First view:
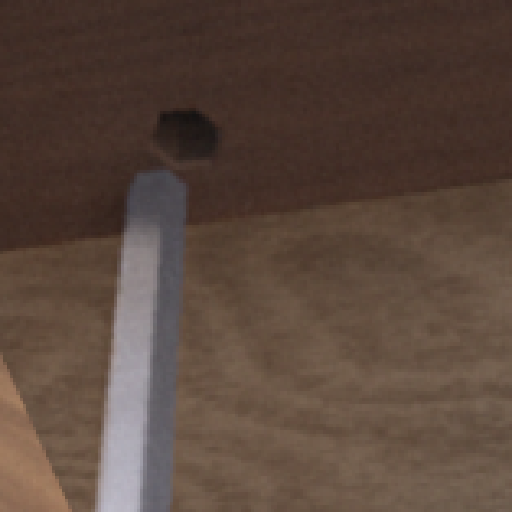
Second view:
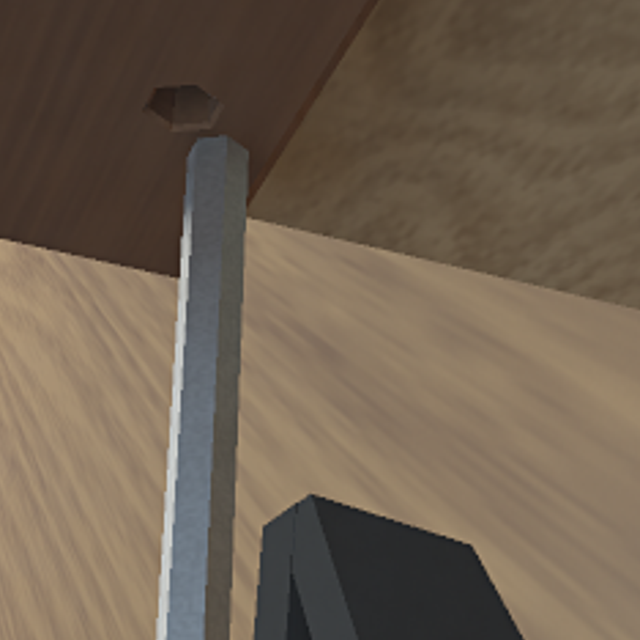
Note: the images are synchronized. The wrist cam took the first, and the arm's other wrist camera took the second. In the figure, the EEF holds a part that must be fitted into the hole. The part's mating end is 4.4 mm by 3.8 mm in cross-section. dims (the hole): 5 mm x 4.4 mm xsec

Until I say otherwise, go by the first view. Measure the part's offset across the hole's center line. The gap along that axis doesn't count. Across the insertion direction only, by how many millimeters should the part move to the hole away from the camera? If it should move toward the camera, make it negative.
-4.3 mm

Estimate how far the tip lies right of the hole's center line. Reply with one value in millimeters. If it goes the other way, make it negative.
-1.3

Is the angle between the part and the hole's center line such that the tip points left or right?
Left

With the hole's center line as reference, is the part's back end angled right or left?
Right

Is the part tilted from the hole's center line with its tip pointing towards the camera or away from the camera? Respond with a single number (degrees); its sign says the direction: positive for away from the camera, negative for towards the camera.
1

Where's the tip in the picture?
[157, 190]

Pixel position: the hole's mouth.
[184, 138]

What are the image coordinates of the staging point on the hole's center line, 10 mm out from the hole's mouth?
[170, 228]

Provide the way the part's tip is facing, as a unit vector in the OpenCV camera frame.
[0.05, -0.59, 0.80]

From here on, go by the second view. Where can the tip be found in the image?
[218, 151]

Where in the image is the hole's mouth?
[183, 108]

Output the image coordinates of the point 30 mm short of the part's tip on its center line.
[197, 546]

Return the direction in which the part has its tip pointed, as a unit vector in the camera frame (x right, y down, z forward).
[0.04, -0.80, 0.59]

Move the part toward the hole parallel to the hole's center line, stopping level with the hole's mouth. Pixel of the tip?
[218, 143]

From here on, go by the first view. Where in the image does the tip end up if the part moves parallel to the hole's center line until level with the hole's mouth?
[158, 183]
